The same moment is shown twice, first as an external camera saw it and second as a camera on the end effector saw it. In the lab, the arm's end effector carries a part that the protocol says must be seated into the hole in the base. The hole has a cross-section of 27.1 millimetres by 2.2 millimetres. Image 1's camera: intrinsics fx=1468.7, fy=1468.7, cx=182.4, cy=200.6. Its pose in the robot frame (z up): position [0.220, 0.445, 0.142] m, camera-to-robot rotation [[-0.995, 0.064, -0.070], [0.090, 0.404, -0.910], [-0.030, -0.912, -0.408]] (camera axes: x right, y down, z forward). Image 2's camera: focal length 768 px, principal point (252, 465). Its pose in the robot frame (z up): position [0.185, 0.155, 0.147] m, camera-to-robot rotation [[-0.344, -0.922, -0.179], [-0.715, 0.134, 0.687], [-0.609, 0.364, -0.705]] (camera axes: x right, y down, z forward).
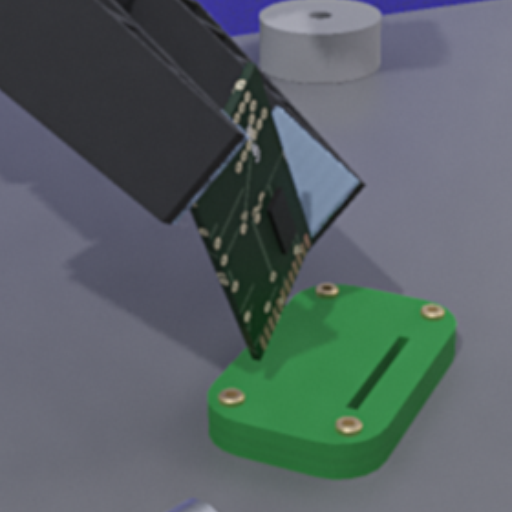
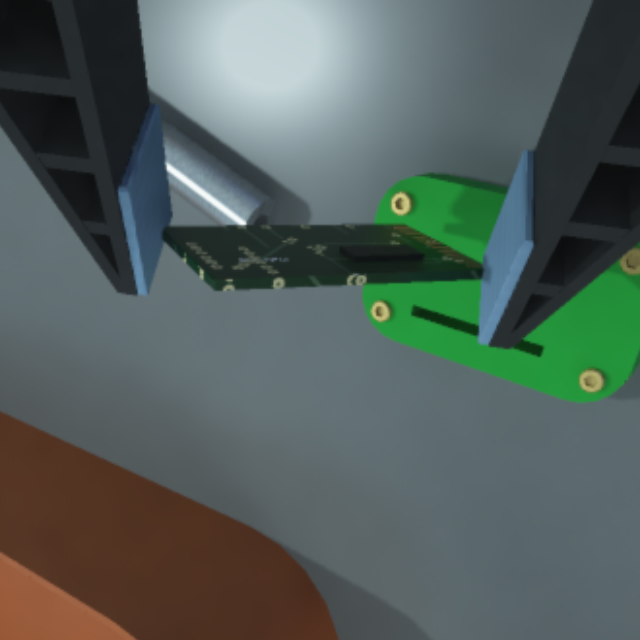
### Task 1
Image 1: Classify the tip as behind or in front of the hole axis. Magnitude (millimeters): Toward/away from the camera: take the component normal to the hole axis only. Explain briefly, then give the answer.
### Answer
Image 1: tip at (283, 298), hole at (379, 371)
Image 2: tip at (445, 249), hole at (474, 330)
Let g be the gap along the axis, d the offset away from image 1's camera, and s the offset to the right in image 1
s ≈ -17.1 mm
In image 1 it looks 12.1 mm out along the axis: 0.86 g + 0.51 d + 0.02 s = 12.1
In image 2 it looks -2.6 mm out along the axis: 0.45 g - 0.81 d + 0.38 s = -2.6
Solving: g = 13.0 mm, d = 2.4 mm
=> behind, 2.4 mm
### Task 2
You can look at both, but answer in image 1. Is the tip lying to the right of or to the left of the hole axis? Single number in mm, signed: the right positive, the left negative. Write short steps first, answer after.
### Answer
Tip at (283, 298), hole at (379, 371)
Gap along the axis ≈ 13.0 mm
Pushed straight in, it lands at (283, 362)
Its miss has a component of 95.7 px to the left
Scale that way ≈ 5.61 px/mm
Offset = 95.7 / 5.61 = 17.1 mm
=> -17.1
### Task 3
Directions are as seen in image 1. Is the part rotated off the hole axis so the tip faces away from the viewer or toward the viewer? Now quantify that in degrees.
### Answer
away, 28°
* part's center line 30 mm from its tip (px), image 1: (245, 195)
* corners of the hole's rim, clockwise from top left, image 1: (399, 335), (410, 338), (357, 410), (345, 407)
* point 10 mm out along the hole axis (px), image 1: (380, 321)
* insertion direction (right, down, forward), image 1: [0.03, 0.91, 0.41]
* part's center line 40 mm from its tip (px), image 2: (229, 254)
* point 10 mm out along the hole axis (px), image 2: (452, 343)
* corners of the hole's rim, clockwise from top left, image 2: (412, 304), (544, 346), (540, 357), (410, 315)
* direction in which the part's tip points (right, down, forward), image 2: [0.92, -0.12, 0.37]
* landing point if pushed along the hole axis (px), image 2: (476, 237)
